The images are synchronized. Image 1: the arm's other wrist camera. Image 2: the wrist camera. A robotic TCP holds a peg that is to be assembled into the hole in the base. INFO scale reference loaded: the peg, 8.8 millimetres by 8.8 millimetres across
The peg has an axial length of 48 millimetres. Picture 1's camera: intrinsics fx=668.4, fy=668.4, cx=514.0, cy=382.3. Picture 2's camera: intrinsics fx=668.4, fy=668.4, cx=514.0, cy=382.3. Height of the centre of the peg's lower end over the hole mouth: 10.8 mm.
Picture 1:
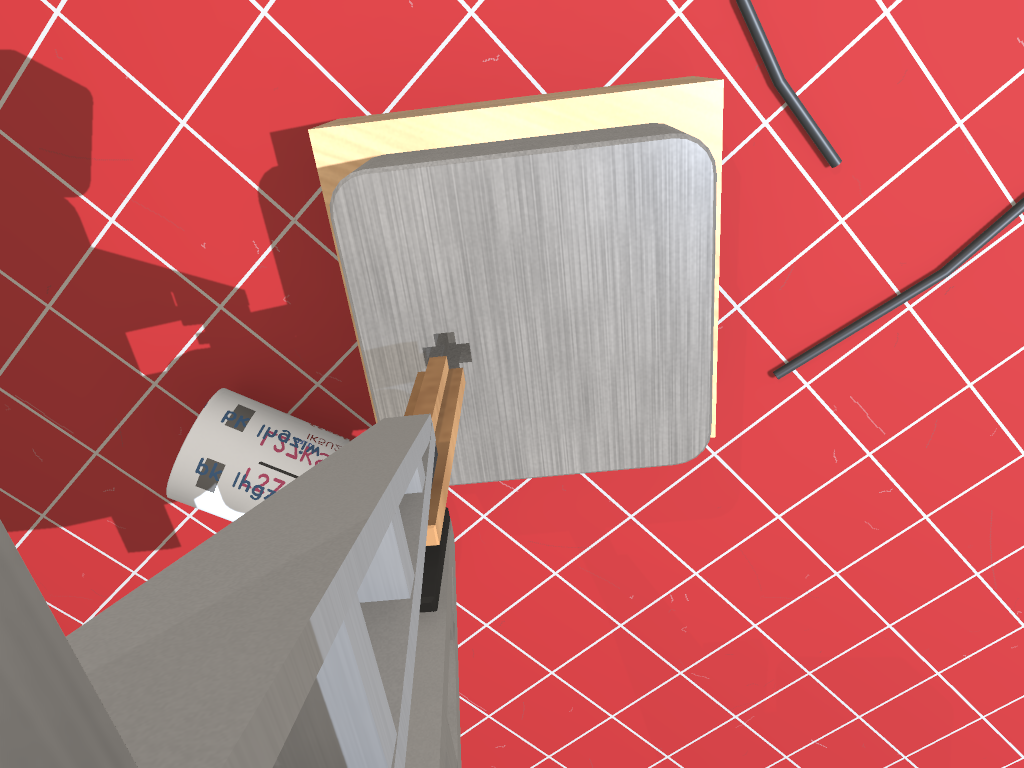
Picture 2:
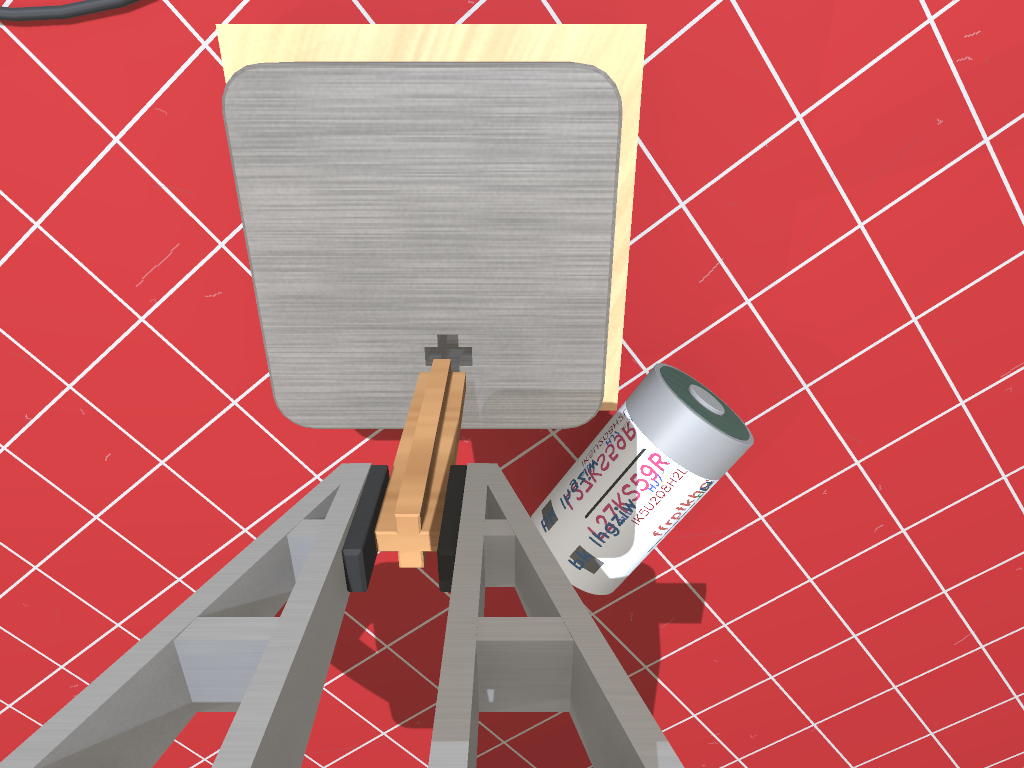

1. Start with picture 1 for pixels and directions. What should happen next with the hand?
It's lined up and straight, so push it straight in.
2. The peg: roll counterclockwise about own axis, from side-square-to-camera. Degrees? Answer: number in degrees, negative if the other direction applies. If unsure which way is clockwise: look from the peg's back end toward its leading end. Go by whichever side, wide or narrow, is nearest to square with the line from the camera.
21
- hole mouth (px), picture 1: (447, 354)
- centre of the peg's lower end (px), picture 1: (441, 376)
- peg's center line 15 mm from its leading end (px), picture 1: (433, 414)
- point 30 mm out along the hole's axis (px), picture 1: (430, 426)
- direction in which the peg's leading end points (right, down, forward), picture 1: [0.01, -0.44, 0.90]
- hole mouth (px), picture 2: (448, 356)
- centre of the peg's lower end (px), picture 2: (443, 379)
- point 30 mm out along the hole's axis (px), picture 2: (432, 428)
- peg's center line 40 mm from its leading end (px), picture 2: (417, 503)
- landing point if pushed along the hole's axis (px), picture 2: (448, 356)
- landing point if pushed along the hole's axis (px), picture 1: (447, 354)
